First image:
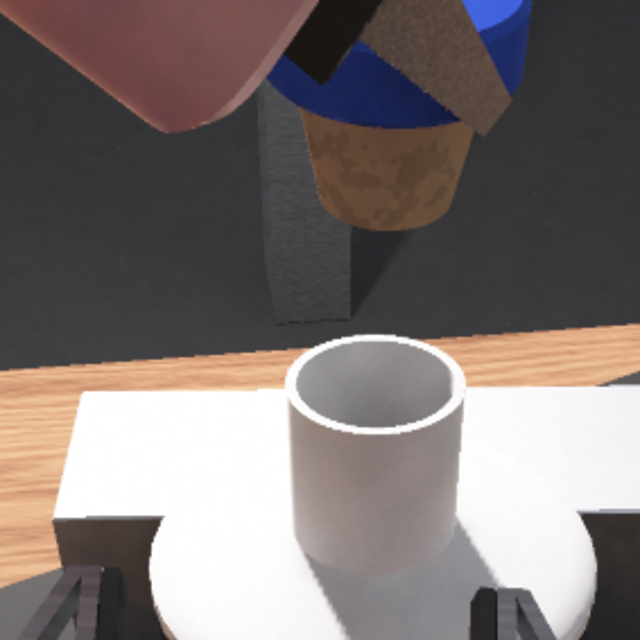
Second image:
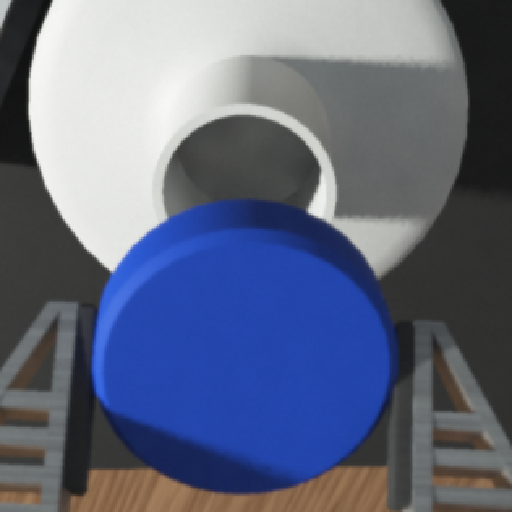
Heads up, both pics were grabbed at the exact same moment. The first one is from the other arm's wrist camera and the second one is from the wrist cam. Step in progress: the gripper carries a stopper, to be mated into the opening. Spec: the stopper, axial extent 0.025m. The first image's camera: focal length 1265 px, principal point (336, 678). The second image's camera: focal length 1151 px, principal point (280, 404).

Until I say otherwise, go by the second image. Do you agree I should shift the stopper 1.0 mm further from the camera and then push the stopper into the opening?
Not yet. Swing the stopper's tail end 4.1° to the left, pivoting on its leading end. Then make that move, and push it straight in.
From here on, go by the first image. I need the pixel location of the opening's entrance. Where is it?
(375, 382)
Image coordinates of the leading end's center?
(385, 195)
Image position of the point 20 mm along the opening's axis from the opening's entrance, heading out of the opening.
(377, 248)
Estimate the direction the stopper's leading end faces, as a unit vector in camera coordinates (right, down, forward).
[-0.02, 0.65, 0.76]
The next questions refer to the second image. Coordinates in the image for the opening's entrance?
(244, 195)
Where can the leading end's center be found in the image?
(237, 269)
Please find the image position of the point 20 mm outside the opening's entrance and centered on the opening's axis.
(240, 254)
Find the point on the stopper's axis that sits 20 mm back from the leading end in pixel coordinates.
(245, 351)
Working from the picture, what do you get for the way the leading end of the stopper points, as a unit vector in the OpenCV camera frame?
[-0.07, -0.52, 0.85]
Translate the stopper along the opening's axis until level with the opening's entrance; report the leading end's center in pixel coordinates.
(243, 188)
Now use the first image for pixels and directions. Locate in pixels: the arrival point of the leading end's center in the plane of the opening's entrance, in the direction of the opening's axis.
(381, 379)
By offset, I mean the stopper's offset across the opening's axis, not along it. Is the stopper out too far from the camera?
Yes
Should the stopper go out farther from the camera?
No
